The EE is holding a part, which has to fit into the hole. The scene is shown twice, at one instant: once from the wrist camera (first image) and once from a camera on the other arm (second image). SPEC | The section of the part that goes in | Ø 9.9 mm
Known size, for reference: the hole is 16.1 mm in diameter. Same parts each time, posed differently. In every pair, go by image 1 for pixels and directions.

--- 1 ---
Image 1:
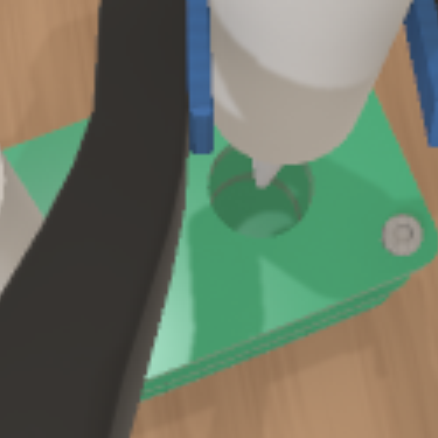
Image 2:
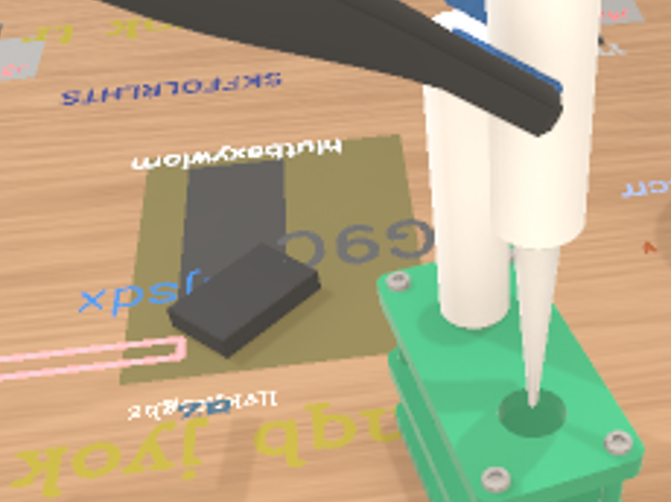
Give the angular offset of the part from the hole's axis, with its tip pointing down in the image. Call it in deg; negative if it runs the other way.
0
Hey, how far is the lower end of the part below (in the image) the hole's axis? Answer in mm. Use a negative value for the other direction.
0.0
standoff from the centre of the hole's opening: 3.0 mm

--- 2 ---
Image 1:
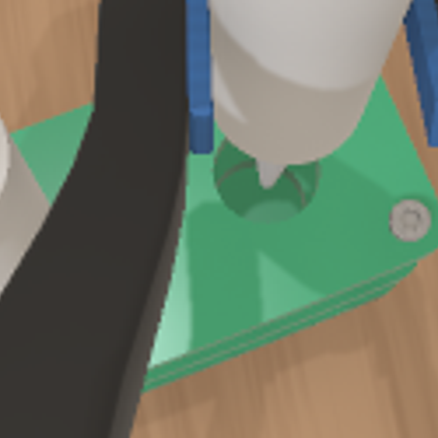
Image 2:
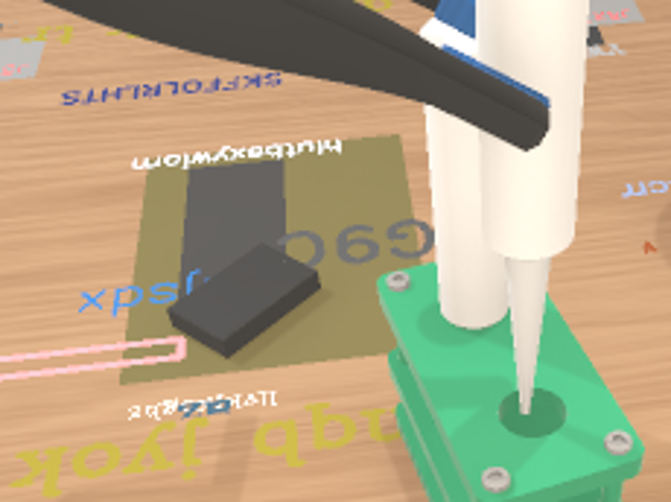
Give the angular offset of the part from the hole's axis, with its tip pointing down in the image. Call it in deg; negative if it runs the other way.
0
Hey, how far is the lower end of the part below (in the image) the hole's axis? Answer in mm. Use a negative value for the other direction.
1.7
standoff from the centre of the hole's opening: 0.2 mm

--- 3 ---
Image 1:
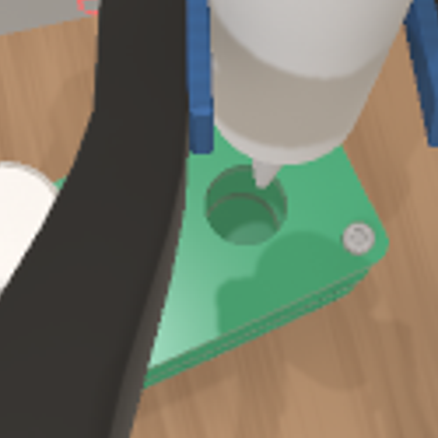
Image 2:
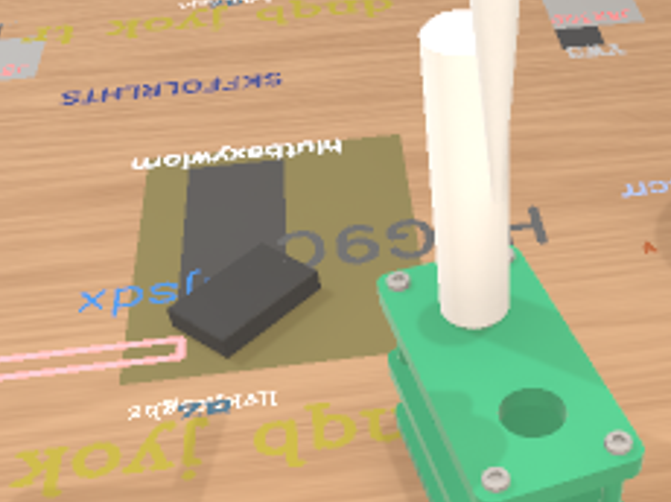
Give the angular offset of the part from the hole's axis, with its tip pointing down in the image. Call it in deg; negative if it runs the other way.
0
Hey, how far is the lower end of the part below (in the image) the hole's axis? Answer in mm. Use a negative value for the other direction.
7.5
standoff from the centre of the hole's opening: 56.0 mm

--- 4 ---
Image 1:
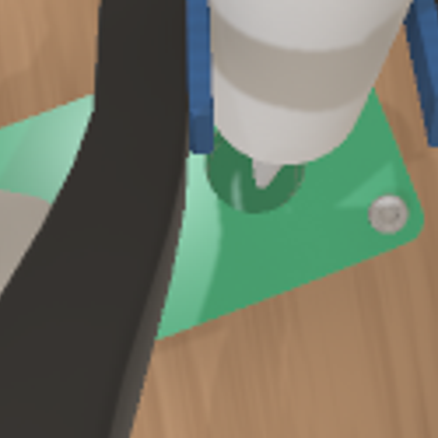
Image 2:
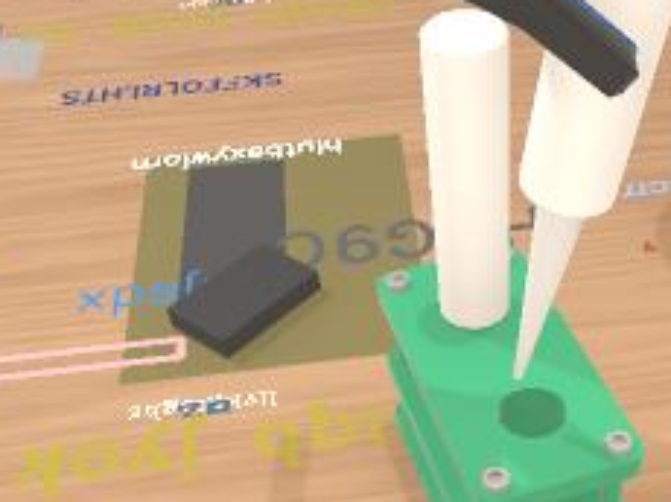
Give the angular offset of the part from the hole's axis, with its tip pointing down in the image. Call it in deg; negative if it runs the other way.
10
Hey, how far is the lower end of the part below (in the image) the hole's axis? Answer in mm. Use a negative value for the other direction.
3.4
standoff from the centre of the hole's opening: 12.3 mm

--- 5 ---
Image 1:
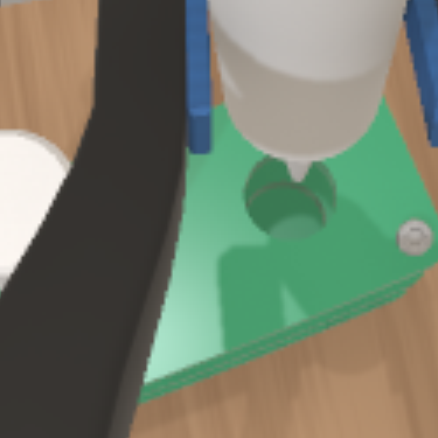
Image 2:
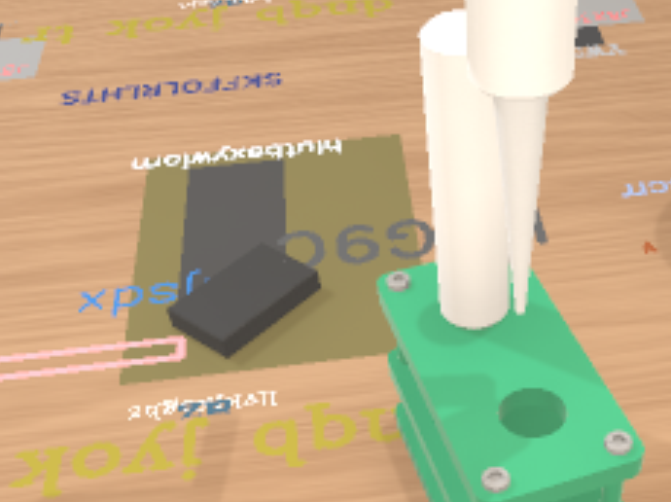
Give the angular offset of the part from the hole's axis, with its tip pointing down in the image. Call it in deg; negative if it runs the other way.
0
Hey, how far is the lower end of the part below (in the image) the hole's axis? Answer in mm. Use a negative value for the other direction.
3.1
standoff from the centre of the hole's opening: 29.8 mm
